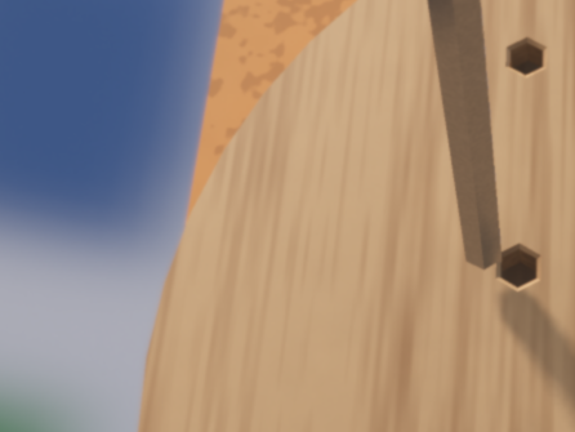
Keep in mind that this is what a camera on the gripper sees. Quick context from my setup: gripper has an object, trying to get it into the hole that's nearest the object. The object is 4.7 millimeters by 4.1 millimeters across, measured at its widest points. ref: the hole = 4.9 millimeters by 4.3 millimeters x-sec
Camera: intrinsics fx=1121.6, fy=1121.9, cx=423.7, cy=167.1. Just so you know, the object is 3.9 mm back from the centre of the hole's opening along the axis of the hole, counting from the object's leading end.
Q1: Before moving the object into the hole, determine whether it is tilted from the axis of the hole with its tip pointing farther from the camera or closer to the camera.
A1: Closer
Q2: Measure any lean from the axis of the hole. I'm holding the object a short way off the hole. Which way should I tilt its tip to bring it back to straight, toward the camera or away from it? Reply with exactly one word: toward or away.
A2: away
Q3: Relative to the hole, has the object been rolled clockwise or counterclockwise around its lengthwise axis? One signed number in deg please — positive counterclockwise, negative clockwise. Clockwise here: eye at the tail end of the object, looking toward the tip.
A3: 5
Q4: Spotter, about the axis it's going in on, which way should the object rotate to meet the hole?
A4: Clockwise
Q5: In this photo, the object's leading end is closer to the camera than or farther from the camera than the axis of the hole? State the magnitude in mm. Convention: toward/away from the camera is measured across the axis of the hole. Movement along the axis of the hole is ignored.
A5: 0.8 mm farther
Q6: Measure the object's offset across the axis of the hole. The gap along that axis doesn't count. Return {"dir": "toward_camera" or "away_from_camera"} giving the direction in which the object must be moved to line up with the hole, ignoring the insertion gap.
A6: {"dir": "toward_camera"}
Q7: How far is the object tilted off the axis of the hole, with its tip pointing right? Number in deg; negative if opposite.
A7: -1
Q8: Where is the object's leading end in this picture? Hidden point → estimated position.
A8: [483, 252]
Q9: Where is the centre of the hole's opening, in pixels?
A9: [518, 266]
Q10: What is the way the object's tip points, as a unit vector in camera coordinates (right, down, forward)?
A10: [0.09, 0.49, 0.86]
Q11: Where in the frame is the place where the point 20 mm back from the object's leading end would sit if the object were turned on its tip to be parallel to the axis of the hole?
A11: [472, 179]
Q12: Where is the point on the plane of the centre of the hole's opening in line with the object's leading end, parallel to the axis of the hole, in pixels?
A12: [485, 264]
